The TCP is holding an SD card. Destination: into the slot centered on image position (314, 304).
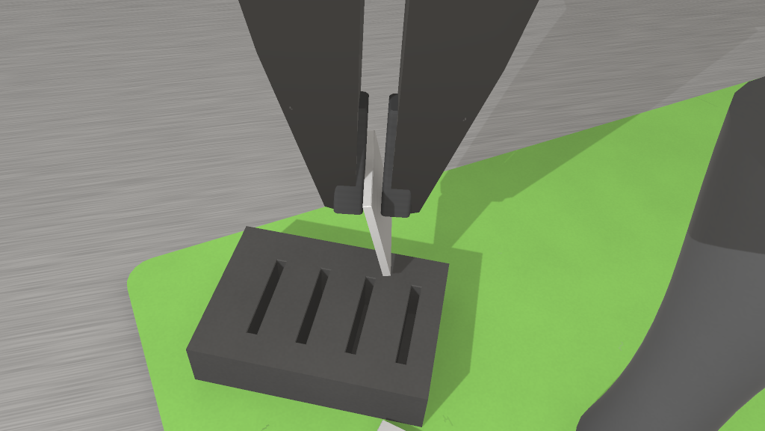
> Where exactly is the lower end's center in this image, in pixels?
[387, 239]

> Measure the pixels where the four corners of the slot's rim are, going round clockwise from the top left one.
[321, 268], [330, 269], [305, 343], [295, 341]

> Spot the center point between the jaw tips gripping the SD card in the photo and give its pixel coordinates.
[372, 206]

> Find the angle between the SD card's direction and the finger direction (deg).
15°

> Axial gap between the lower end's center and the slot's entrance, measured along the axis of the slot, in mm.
4.7 mm

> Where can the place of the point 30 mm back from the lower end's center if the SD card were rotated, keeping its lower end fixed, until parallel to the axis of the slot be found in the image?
[395, 157]

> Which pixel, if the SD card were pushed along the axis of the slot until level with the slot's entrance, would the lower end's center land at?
[386, 250]

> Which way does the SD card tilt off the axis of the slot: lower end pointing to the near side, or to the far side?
far side

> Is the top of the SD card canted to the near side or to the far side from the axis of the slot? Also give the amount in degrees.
near side, 9°

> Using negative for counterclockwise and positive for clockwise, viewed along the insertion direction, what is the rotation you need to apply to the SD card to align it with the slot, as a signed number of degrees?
+9°

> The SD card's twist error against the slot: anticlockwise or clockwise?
The twist error is anticlockwise.

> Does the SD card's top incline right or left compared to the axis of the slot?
left

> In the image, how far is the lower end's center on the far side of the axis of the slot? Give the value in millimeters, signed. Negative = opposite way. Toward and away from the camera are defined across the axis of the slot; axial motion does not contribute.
19.6

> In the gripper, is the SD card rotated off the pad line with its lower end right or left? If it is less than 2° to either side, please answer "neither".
right
